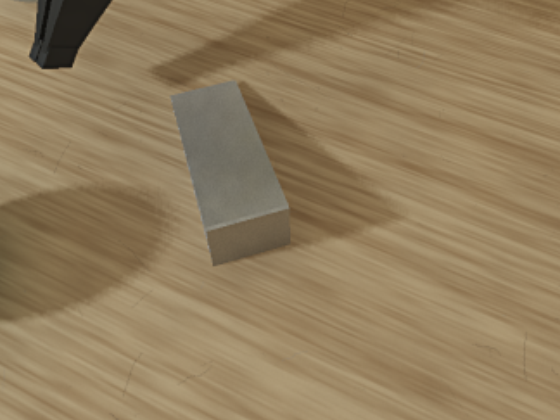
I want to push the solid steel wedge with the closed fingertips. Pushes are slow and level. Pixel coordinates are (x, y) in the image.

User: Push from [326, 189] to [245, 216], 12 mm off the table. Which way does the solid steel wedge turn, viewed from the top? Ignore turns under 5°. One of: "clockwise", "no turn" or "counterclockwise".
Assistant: clockwise
